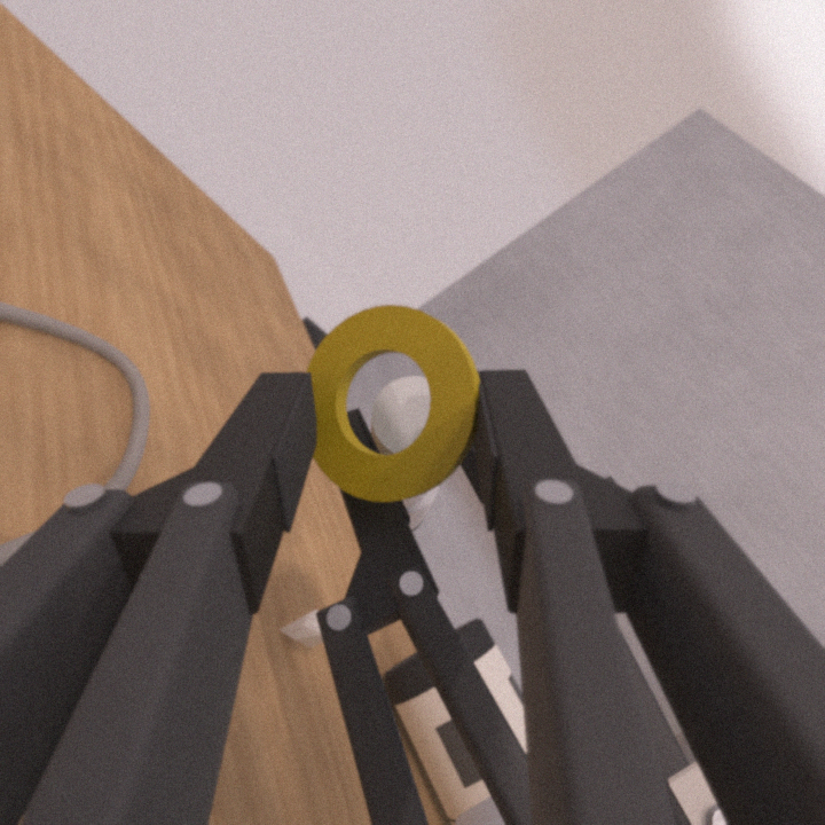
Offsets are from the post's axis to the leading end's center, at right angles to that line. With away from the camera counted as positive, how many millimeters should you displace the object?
2.4 mm
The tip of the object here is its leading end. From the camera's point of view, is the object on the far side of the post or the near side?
The near side
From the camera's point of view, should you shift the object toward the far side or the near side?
The far side
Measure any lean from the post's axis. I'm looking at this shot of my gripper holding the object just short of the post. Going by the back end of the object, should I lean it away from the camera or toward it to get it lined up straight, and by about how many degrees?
Away from the camera, 22°
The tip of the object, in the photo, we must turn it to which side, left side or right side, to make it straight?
left
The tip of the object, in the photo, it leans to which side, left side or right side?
right
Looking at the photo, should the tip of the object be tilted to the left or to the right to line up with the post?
To the left.
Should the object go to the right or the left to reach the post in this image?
The right
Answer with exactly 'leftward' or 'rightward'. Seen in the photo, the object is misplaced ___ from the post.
leftward
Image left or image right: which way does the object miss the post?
Image left
